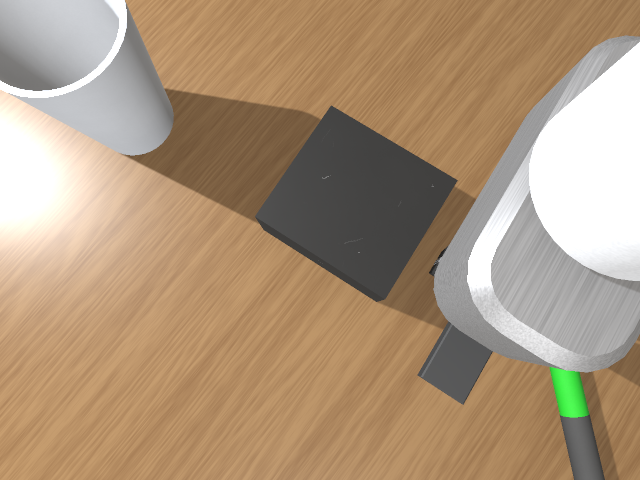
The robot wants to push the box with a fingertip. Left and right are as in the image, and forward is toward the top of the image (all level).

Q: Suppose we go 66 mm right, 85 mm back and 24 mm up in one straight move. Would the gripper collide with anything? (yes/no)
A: no
